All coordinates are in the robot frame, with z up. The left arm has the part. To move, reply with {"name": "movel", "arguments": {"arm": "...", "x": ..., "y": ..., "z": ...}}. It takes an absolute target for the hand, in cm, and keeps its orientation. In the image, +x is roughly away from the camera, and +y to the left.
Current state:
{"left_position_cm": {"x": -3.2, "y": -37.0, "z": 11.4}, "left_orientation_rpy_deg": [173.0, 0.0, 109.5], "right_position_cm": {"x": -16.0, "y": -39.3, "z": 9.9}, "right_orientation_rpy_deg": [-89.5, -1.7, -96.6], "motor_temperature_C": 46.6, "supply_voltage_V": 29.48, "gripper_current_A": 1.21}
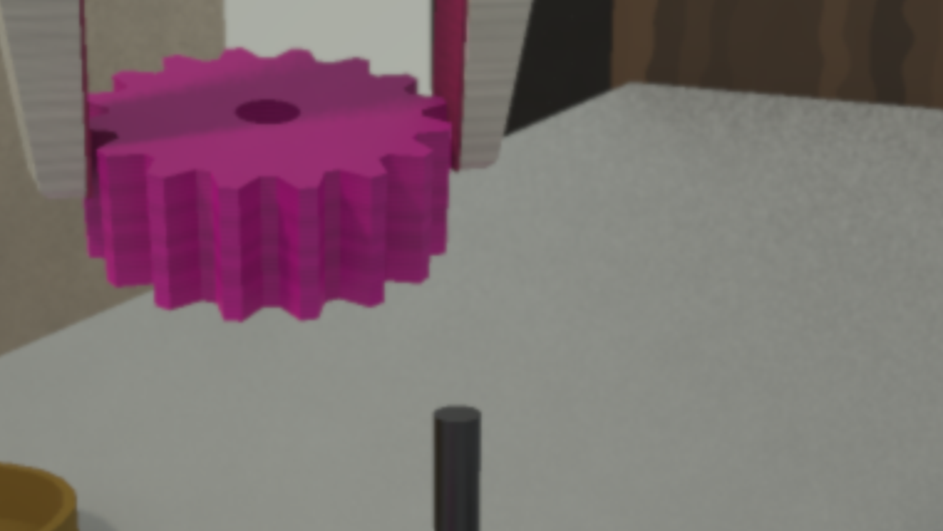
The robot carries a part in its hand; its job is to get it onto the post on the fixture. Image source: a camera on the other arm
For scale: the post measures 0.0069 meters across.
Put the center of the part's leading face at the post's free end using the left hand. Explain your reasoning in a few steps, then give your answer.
Now at {"x": -3.2, "y": -37.0, "z": 11.4}
Move by {"x": 1.2, "y": -2.5, "z": -3.0}
x: -3.2 + 1.2 = -2.0
y: -37.0 - 2.5 = -39.5
z: 11.4 - 3.0 = 8.4
Final answer: {"name": "movel", "arguments": {"arm": "left", "x": -2.0, "y": -39.5, "z": 8.4}}
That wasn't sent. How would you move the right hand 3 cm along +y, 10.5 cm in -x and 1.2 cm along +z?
{"name": "movel", "arguments": {"arm": "right", "x": -26.5, "y": -36.3, "z": 11.1}}
